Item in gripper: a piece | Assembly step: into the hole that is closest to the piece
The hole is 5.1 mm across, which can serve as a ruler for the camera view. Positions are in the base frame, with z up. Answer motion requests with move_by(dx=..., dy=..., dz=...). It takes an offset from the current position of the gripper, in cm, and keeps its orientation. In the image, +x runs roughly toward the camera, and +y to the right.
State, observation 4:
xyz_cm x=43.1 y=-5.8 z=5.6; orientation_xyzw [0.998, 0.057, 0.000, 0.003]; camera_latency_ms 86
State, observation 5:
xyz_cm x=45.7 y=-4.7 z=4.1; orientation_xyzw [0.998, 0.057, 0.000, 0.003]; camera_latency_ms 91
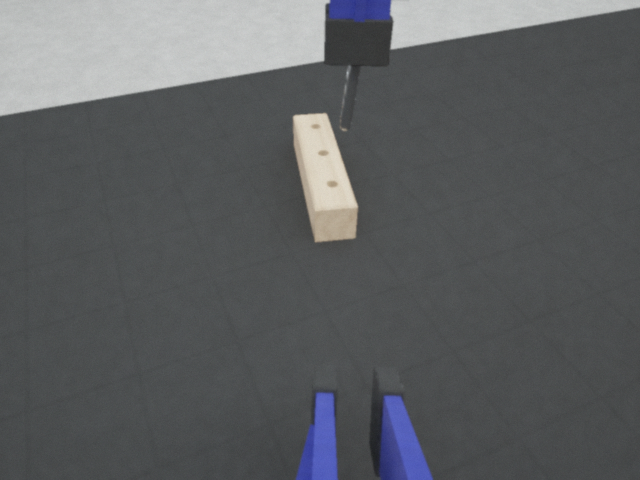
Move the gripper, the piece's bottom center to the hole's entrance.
move_by(dx=0.0, dy=-0.4, dz=-2.7)
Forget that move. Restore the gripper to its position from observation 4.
move_by(dx=-2.6, dy=-1.1, dz=1.5)
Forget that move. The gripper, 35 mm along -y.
move_by(dx=0.0, dy=-3.5, dz=0.0)
